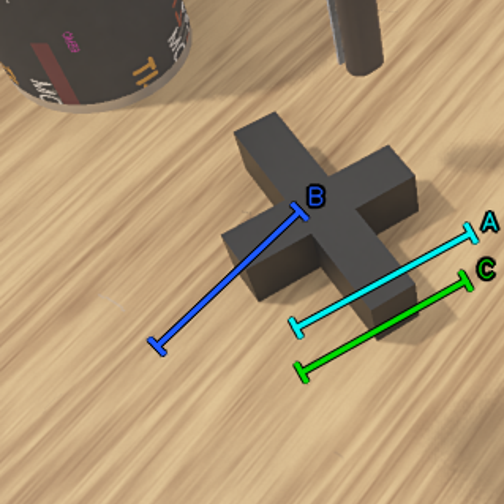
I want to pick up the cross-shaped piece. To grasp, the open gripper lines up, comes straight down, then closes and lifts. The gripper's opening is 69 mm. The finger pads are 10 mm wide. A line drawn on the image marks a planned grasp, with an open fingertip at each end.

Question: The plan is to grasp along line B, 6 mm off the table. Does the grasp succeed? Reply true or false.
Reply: false
